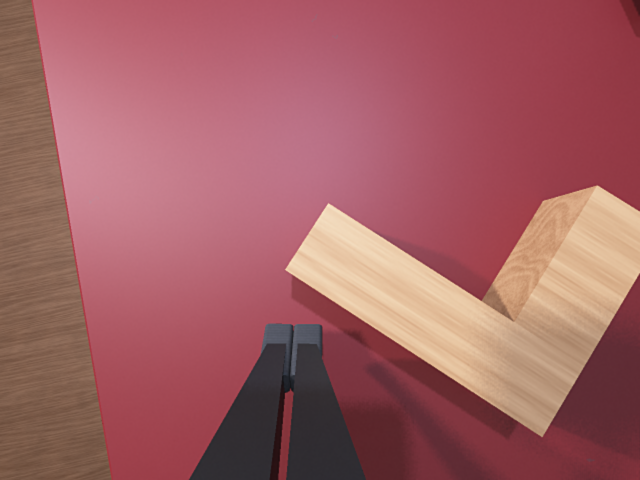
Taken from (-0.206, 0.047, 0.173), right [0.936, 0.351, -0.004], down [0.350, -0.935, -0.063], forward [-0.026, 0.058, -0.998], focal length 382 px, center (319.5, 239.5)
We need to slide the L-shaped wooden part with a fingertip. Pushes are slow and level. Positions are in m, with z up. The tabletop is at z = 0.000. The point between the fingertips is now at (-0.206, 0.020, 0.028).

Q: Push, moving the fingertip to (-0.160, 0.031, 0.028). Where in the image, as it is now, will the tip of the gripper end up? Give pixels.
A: (422, 347)

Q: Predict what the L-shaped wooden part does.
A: It slides along with almost no turn.
